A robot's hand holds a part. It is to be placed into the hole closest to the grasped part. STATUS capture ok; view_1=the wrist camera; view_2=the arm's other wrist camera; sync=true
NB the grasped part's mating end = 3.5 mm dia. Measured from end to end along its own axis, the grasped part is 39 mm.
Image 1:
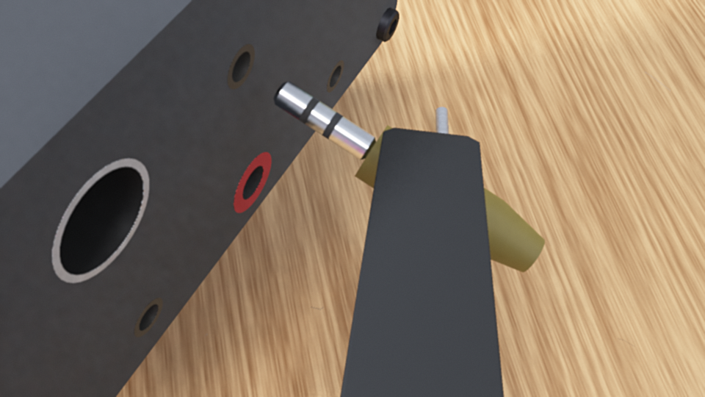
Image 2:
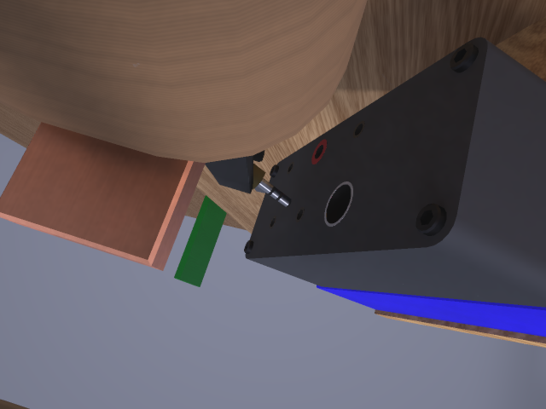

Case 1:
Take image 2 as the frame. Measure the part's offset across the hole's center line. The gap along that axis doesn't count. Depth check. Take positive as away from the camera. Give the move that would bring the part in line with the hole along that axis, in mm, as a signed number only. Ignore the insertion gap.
-1.7
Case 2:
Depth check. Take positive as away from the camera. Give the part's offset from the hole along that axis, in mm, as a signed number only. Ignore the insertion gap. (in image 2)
+1.7
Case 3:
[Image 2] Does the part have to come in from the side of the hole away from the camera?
Yes
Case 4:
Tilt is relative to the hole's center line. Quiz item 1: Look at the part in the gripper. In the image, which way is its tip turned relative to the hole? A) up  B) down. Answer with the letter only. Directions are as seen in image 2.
B
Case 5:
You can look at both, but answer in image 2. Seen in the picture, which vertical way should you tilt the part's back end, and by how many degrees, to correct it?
Down, 13°
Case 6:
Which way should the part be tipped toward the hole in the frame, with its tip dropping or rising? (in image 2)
rising
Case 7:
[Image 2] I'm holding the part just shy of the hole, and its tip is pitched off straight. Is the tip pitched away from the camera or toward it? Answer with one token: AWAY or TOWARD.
TOWARD
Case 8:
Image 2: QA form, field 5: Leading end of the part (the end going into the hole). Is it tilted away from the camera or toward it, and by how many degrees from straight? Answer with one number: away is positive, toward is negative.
-5°
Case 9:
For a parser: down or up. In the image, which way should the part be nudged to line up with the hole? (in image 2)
down
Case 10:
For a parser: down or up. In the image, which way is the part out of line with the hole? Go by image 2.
up
